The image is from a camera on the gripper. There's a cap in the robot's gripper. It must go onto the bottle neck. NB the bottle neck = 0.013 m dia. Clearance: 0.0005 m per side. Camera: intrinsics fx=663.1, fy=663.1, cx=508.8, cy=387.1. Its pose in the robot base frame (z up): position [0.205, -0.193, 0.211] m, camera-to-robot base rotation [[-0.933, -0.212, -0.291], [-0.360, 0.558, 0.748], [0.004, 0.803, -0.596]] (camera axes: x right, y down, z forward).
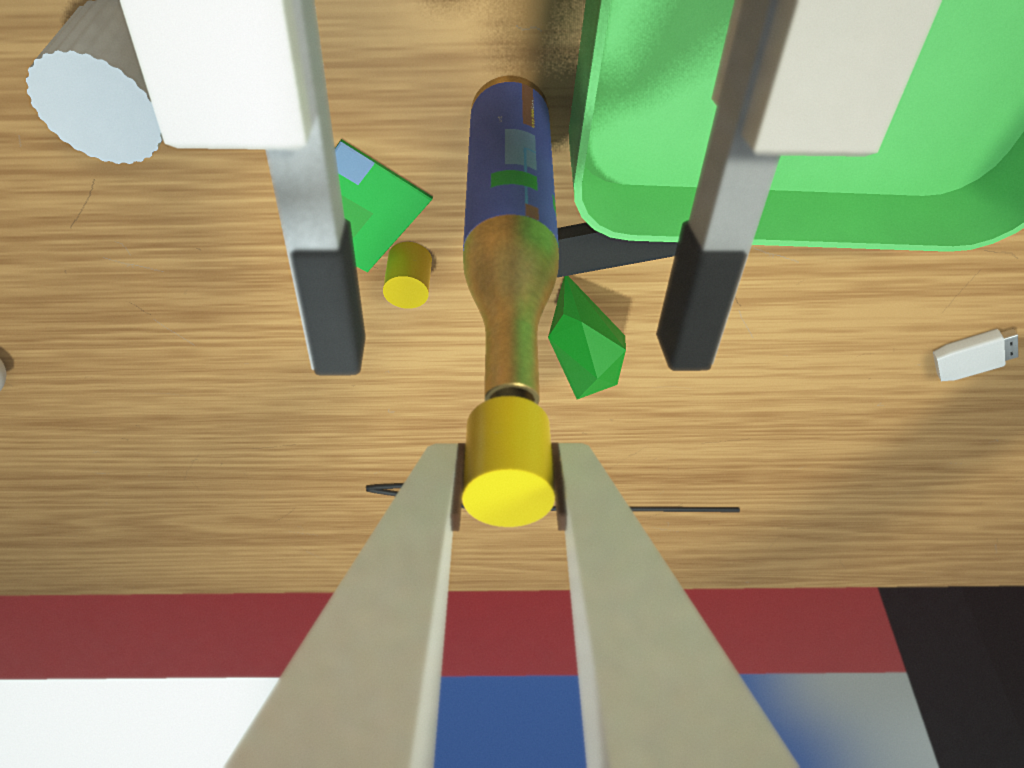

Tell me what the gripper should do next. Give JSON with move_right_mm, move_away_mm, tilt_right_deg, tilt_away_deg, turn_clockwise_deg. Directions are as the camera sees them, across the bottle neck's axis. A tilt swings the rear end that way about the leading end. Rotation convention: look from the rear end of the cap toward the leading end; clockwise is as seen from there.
{"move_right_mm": 0.9, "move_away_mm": 3.3, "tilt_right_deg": 0, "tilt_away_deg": 11, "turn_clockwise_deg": 0}
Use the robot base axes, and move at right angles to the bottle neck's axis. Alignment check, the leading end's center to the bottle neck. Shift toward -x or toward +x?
-x
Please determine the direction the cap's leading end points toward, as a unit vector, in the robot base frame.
[-0.07, 0.17, -0.98]
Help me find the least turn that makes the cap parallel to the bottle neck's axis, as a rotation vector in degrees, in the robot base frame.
[-10, -4, 0]
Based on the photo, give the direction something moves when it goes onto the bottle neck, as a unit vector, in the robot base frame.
[0.00, 0.00, -1.00]
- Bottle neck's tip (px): x=512, y=400
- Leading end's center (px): x=508, y=425
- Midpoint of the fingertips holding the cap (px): x=508, y=449
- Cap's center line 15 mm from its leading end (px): x=508, y=477
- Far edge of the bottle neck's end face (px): x=512, y=416
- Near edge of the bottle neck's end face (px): x=511, y=384
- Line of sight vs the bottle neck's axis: 55°
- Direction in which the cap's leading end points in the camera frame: [-0.01, -0.68, 0.74]
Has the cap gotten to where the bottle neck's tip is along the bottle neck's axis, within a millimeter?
No
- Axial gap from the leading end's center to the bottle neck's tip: 9 mm
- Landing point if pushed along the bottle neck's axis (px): x=508, y=392
